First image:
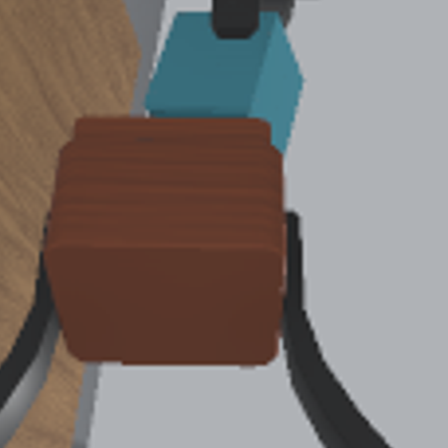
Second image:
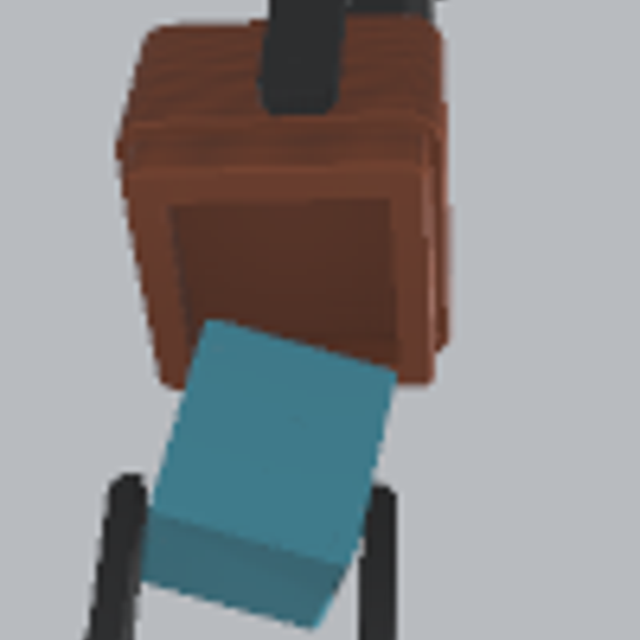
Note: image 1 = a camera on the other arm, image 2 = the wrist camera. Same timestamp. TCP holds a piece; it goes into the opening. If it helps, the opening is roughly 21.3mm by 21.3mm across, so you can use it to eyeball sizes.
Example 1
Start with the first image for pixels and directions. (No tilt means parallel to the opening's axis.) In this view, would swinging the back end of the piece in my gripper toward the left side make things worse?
No
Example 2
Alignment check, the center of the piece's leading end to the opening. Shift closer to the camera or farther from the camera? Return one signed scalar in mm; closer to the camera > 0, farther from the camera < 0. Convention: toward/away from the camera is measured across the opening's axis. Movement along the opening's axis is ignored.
0
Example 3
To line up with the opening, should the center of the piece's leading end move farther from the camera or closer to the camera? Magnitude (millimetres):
0 mm
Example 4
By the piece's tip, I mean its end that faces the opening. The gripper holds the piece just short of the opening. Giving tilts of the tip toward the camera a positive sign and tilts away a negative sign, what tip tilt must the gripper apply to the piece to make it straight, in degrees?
+11.6°
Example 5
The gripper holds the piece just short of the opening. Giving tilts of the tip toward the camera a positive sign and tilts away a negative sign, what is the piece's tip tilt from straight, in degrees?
-11.6°
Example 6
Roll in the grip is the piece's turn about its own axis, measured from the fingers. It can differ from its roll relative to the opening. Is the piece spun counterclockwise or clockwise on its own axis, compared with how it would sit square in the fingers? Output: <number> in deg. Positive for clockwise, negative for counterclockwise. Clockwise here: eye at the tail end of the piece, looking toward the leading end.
9.8
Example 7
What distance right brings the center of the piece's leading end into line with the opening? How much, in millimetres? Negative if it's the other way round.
-6
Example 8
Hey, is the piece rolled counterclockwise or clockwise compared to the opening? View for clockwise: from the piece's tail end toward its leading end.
clockwise
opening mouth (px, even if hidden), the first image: (175, 179)
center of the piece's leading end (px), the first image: (212, 142)
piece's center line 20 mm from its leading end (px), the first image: (242, 44)
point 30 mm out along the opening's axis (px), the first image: (182, 46)
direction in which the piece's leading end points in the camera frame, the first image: [-0.24, 0.80, -0.55]
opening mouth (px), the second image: (285, 287)
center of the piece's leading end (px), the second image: (288, 386)
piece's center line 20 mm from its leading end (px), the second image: (237, 574)
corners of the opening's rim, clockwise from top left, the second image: (161, 204), (390, 198), (399, 365), (190, 368)
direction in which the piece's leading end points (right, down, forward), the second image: [0.22, -0.82, 0.53]
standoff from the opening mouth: 8 mm
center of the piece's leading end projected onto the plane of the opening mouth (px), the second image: (294, 330)
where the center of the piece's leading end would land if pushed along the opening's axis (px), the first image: (211, 181)
